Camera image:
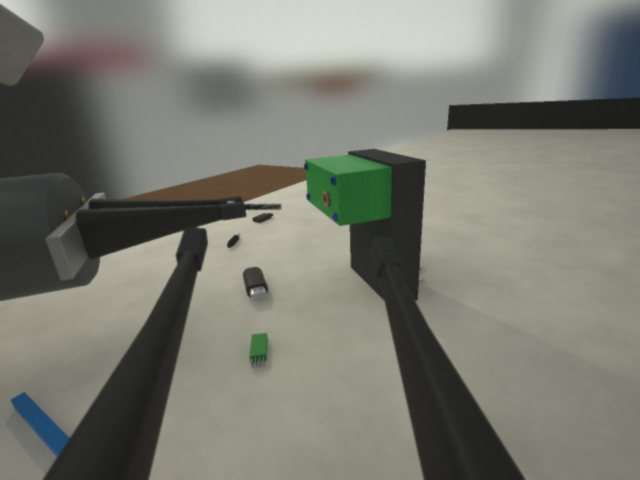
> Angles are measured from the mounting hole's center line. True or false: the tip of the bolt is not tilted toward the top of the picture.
True

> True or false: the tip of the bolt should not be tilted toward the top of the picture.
False
